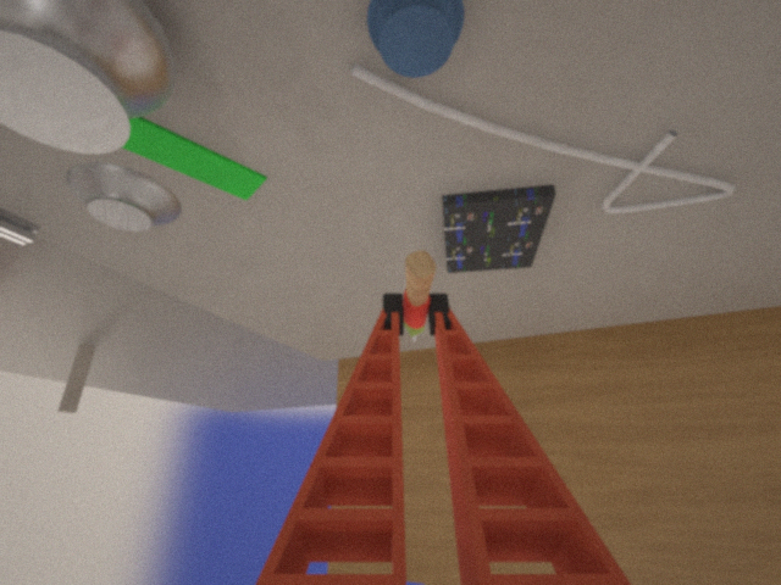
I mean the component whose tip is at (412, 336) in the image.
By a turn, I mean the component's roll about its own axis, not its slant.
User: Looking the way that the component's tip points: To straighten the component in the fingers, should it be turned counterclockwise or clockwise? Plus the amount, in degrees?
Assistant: 27° clockwise

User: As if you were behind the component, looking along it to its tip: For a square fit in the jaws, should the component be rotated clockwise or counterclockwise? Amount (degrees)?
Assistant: 27° clockwise

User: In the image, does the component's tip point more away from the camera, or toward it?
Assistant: Away
